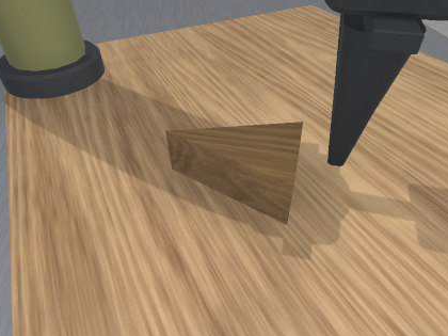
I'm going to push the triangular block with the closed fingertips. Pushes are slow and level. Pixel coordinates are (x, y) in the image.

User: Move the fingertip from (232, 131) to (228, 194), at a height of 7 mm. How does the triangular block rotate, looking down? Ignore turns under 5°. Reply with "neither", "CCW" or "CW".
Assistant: CCW
